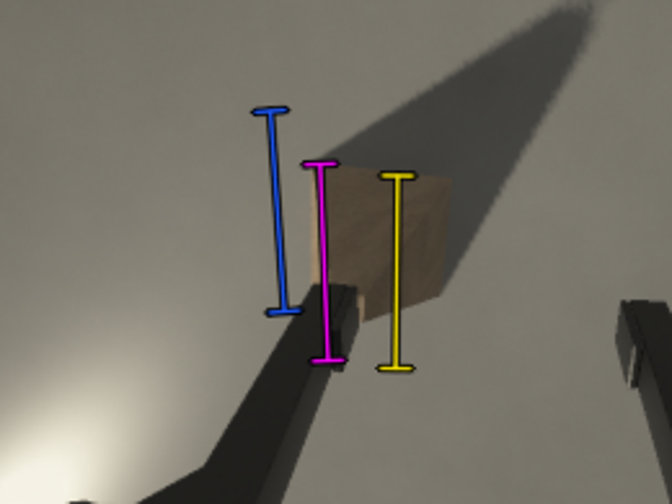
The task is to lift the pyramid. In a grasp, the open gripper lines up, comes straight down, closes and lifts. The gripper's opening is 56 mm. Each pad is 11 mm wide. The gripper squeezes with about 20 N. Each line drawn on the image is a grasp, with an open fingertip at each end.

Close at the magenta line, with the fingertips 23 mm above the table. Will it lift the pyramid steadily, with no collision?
Yes.
